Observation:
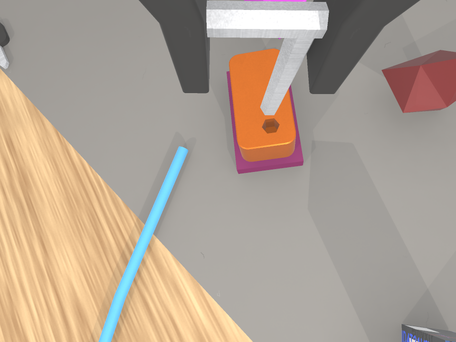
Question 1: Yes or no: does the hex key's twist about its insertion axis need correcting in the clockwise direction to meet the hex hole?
No
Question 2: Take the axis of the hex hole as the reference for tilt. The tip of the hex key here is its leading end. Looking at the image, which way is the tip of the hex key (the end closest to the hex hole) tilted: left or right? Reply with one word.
left
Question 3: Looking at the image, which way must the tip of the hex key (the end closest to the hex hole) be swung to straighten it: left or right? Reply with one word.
right
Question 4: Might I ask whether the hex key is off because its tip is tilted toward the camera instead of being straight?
No
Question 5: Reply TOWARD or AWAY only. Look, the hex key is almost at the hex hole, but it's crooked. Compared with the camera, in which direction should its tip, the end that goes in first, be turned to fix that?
TOWARD
